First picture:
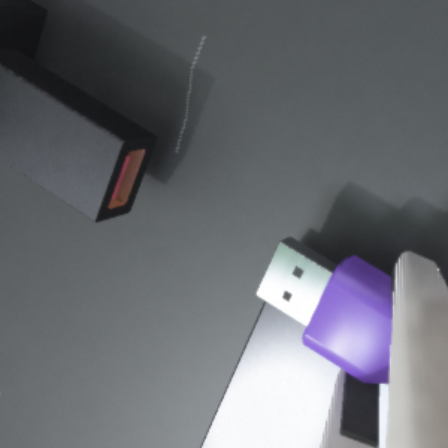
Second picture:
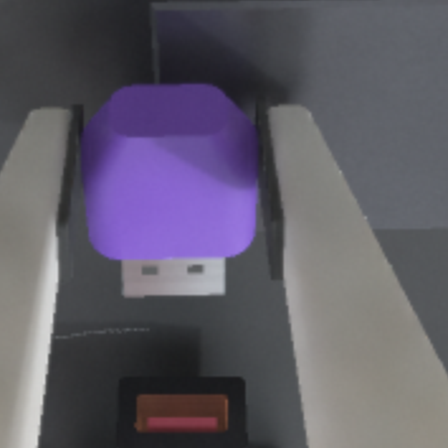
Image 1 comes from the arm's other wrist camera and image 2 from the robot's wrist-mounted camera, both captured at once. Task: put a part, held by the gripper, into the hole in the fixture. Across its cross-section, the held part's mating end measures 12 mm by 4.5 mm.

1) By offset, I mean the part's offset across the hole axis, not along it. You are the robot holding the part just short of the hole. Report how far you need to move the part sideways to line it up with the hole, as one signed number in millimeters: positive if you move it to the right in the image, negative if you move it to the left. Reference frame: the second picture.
+1 mm

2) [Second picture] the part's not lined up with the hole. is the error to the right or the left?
to the left

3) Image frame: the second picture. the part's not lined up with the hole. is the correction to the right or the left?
to the right
